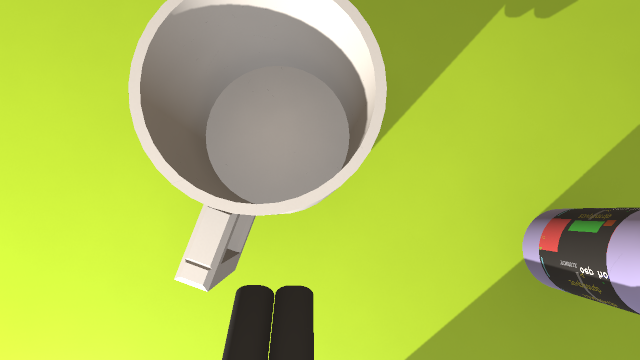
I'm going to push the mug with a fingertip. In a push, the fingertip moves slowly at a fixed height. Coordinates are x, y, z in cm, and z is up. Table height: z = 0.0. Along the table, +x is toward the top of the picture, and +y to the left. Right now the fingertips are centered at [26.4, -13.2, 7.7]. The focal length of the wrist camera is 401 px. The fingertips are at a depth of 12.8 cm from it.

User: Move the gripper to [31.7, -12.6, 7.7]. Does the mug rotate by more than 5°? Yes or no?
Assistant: No

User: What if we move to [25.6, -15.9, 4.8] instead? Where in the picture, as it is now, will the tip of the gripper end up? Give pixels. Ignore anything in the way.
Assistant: [349, 299]

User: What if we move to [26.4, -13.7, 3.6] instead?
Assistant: [295, 274]

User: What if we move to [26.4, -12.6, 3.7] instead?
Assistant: [266, 275]
